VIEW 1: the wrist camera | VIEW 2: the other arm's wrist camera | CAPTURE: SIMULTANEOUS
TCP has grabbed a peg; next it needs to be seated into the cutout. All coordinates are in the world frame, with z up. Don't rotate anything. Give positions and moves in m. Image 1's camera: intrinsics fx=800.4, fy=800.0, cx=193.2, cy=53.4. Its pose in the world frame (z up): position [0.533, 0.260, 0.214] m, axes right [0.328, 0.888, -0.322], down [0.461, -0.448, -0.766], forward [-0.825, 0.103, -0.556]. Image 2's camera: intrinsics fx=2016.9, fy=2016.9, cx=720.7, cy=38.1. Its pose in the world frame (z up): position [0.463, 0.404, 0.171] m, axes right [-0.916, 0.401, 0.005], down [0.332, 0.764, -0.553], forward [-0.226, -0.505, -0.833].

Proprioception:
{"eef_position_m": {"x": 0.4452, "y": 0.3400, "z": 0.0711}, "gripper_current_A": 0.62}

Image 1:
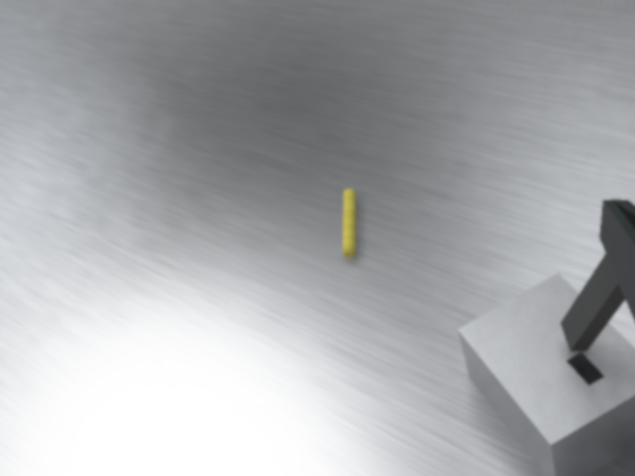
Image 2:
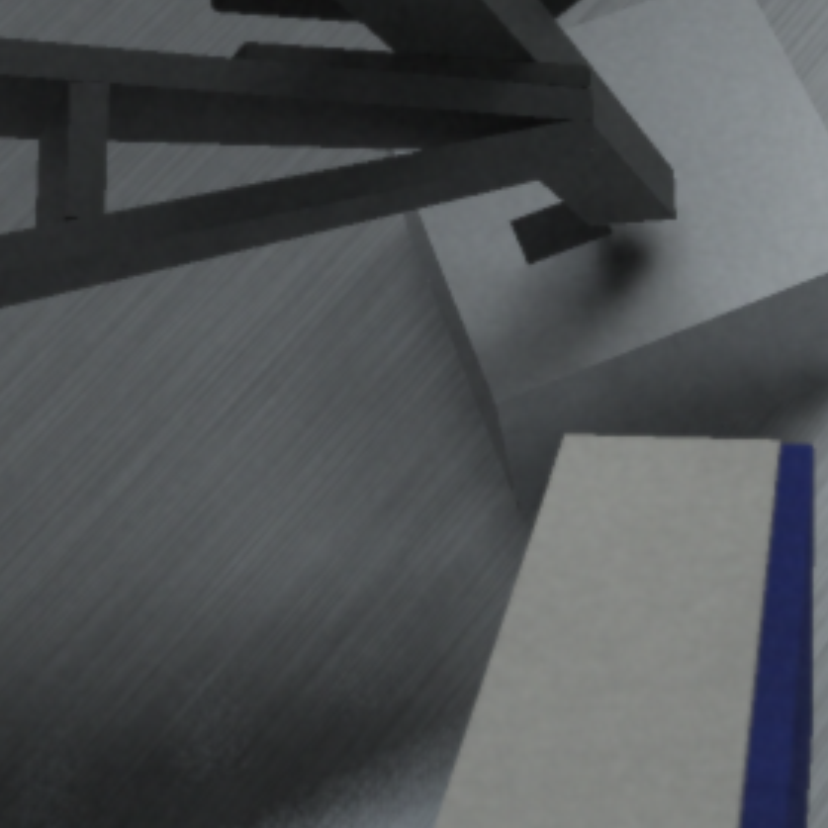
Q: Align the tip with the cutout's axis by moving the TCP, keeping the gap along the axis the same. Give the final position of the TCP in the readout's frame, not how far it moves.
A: {"x": 0.4509, "y": 0.3382, "z": 0.0711}

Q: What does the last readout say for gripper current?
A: 0.62 A

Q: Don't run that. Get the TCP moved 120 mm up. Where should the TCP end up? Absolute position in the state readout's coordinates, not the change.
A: {"x": 0.4452, "y": 0.3400, "z": 0.1911}
